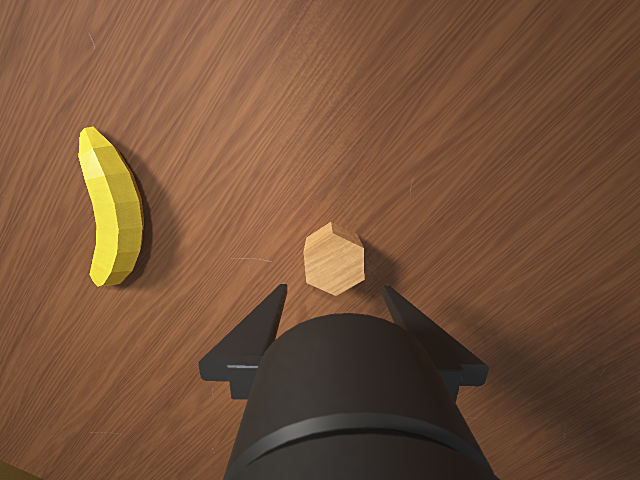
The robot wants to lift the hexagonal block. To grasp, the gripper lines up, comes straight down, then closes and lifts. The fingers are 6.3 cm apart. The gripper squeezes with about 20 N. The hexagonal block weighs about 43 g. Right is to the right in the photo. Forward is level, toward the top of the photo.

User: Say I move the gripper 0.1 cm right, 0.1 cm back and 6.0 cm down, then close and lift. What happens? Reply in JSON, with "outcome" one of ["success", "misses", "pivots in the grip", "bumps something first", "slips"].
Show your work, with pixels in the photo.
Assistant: Open fingertips: [297, 256] and [367, 257]
Their height above the table: 1.1 cm
Way in: clear.
The fingers overlap it by 2.6 cm from their tips.
Width at the pads: 4.7 cm
Once gripped, the pads press on it about 5° from head-on.
Weight: about 43 g
Center of mass: [333, 257], 0.3 cm horizontally from the middle of where it's gripped
The pads can hold that.
Answer: {"outcome": "success"}
